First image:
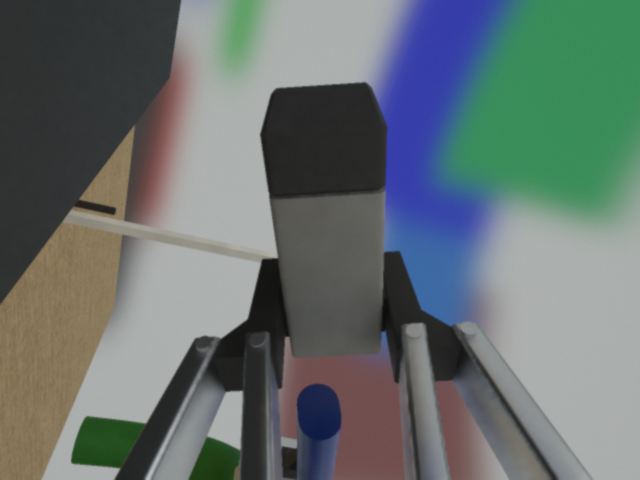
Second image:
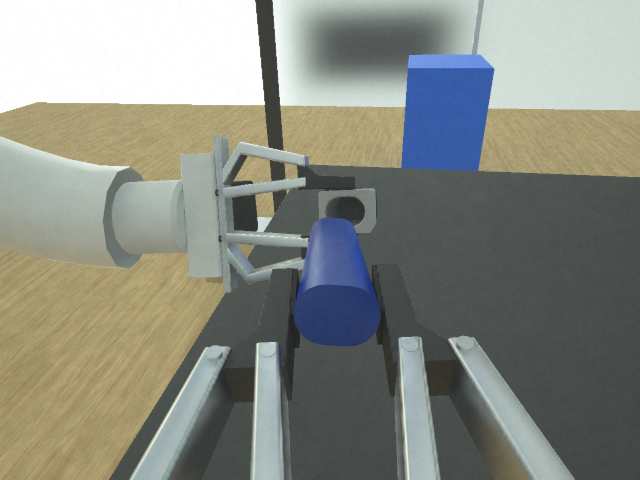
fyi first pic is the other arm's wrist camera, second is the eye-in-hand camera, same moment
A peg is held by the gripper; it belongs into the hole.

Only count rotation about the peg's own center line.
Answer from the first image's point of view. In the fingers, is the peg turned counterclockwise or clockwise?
Counterclockwise
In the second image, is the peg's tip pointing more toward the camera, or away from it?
Away
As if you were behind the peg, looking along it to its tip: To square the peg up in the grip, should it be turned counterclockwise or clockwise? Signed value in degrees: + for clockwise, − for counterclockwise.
-6
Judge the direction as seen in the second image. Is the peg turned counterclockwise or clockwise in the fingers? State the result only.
Clockwise
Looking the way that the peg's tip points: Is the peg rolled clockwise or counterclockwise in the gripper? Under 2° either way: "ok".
Clockwise
